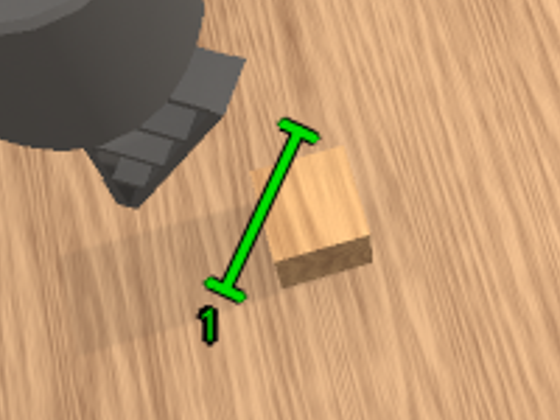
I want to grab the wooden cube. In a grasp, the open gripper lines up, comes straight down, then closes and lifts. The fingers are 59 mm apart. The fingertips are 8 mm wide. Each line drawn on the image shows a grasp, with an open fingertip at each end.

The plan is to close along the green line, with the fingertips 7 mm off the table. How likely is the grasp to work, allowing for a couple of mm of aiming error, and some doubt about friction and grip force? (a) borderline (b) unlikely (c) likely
b
